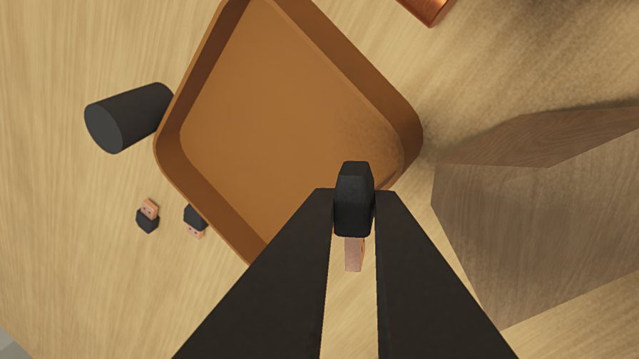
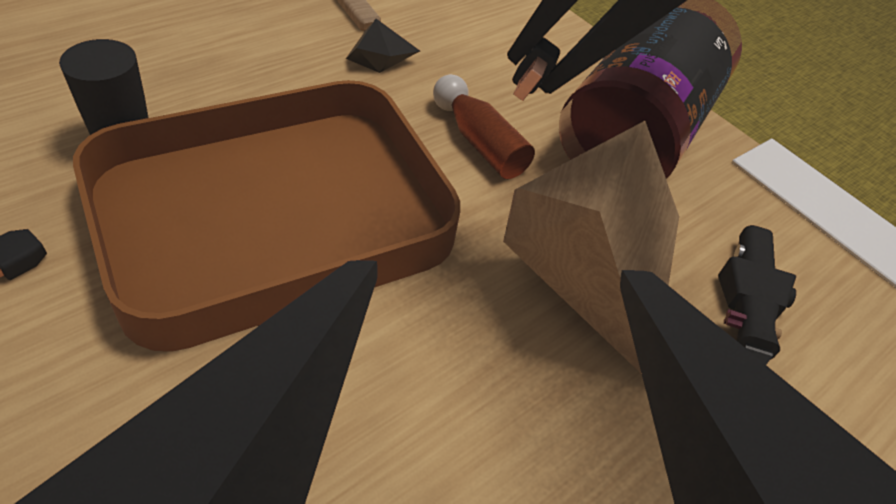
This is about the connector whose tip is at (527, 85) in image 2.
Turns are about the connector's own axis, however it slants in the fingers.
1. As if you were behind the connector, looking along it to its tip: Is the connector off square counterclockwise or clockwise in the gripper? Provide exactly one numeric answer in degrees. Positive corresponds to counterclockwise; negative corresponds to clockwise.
-6

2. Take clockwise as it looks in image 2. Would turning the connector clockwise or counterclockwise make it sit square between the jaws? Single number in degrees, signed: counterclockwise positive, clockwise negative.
-6
